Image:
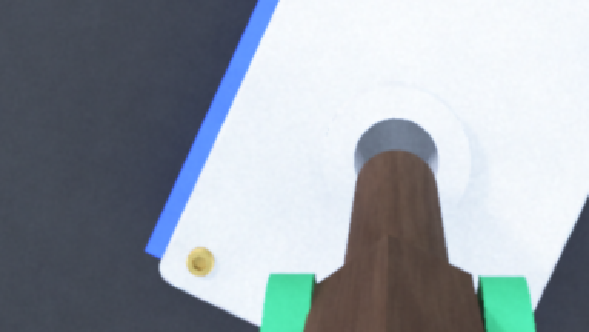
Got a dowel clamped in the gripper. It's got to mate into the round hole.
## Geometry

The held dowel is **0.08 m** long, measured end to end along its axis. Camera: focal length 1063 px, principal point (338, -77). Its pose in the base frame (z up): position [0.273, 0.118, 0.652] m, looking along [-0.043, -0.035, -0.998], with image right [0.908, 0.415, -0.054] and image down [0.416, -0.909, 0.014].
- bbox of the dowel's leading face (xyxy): [363, 156, 429, 222]
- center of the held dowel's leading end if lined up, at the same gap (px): (396, 178)
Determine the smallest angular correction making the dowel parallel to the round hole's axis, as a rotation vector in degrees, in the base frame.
[0, 0, 0]
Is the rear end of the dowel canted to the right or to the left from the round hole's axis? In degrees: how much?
0°
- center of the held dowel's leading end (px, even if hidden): (396, 189)
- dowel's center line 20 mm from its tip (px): (396, 234)
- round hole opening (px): (396, 160)
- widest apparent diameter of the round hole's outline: 86 px
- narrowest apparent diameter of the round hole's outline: 84 px
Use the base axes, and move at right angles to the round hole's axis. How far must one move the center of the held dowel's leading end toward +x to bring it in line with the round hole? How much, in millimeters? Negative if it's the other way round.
-0.6
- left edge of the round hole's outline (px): (353, 160)
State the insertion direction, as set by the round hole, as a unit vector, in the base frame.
[0.00, 0.00, -1.00]
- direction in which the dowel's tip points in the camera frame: [0.05, -0.01, 1.00]
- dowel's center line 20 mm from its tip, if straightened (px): (396, 234)
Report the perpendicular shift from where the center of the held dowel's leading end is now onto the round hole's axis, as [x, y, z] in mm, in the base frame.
[-0.6, 1.4, 0.0]
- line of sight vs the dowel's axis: 15°
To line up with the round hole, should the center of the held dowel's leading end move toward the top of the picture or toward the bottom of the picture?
up
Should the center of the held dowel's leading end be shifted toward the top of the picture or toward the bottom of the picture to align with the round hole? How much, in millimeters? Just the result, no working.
1.5 mm up
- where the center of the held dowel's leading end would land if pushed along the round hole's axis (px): (396, 170)
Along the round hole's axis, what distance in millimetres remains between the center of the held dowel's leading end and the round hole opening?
Unclear from nearly end-on: roughly 5 to 22 mm. A side view would help.
